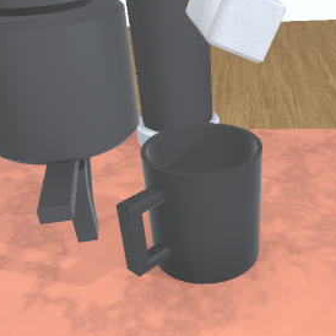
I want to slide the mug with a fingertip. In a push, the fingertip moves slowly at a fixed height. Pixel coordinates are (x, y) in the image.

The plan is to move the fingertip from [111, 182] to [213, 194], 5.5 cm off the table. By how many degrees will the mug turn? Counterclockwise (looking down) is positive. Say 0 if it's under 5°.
21
